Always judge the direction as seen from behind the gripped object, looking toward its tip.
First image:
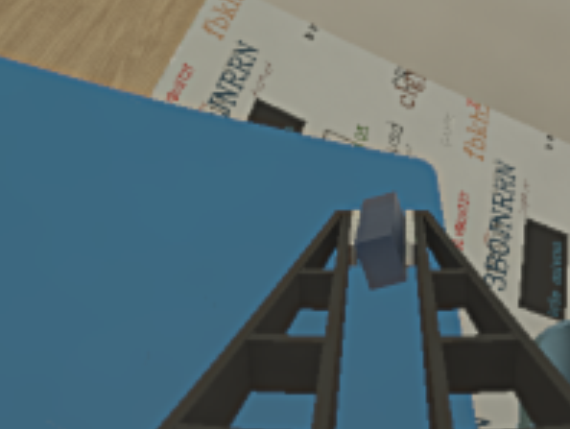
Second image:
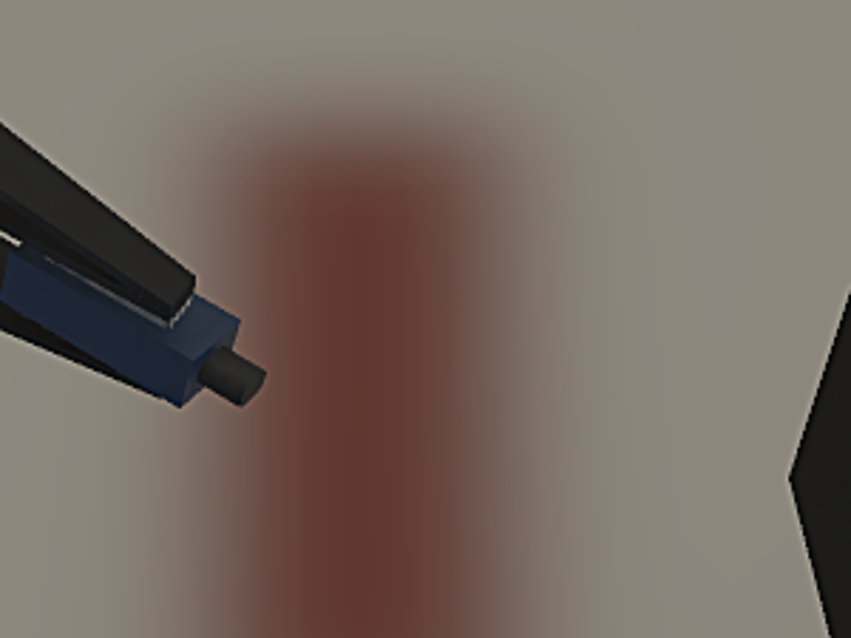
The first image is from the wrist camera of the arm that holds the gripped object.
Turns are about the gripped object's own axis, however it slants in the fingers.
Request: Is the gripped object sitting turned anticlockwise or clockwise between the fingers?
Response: Anticlockwise
